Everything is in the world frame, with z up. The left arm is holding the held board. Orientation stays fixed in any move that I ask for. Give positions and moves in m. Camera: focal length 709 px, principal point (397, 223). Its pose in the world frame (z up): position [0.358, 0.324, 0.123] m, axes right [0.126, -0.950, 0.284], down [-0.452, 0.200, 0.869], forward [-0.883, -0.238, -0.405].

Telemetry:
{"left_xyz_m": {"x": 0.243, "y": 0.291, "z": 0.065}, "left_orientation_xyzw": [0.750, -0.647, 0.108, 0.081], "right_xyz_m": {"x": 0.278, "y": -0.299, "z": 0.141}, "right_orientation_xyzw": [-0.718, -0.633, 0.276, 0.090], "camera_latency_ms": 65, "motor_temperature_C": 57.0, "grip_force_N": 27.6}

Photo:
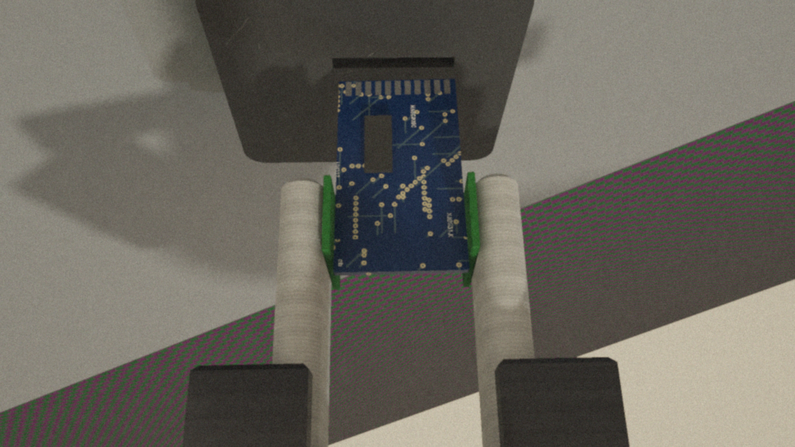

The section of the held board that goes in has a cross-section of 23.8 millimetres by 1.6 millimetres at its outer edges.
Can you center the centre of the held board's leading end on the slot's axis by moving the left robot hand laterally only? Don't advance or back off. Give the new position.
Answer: {"x": 0.243, "y": 0.292, "z": 0.065}
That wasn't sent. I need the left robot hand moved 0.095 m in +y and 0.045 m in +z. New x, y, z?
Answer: {"x": 0.243, "y": 0.386, "z": 0.110}
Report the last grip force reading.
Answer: 27.6 N
